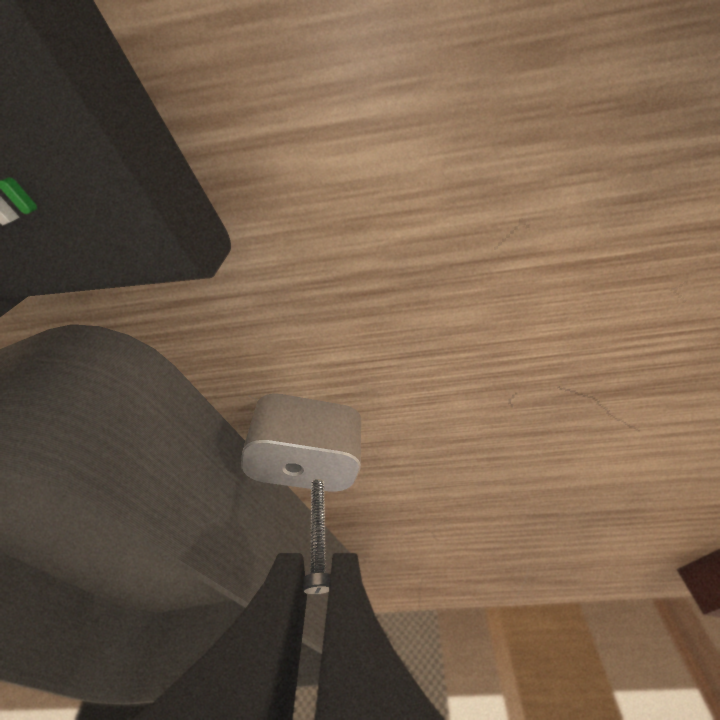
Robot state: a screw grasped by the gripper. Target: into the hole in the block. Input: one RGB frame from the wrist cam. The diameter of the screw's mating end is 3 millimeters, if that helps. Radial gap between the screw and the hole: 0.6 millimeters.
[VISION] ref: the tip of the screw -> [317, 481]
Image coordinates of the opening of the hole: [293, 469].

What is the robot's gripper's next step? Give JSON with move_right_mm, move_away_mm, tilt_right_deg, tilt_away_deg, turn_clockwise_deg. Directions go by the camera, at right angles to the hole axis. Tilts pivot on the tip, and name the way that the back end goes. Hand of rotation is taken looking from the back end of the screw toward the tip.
{"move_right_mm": -6.2, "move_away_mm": 8.1, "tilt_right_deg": -6, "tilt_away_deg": -6, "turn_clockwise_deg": 0}
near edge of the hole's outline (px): [293, 464]
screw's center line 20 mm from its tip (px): [317, 582]
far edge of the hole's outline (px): [292, 474]
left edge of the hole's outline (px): [284, 468]
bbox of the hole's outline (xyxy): [284, 464, 301, 474]
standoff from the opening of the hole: 7.9 mm
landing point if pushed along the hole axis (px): [320, 452]
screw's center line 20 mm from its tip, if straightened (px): [307, 578]
